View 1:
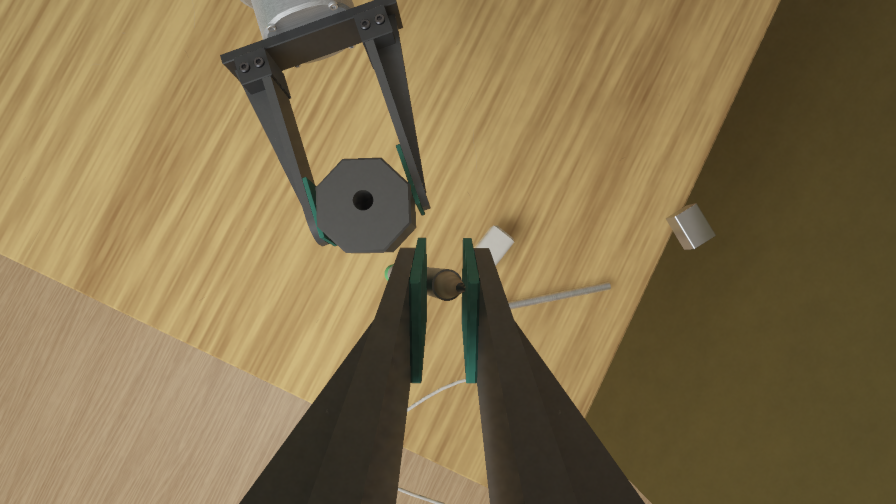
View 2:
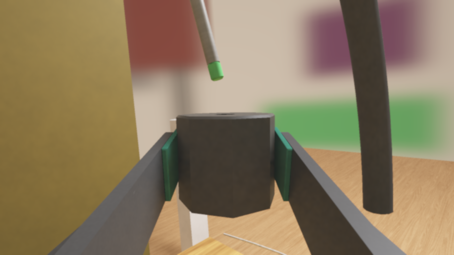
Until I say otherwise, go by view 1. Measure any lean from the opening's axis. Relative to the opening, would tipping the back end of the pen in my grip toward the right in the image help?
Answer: No
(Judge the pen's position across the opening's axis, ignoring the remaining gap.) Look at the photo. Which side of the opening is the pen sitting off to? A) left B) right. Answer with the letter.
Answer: B
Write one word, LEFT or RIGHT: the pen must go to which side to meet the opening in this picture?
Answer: LEFT
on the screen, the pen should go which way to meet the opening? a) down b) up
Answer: b
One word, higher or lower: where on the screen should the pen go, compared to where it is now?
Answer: higher
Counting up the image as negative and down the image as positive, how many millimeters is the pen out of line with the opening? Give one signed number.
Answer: +34.1 mm
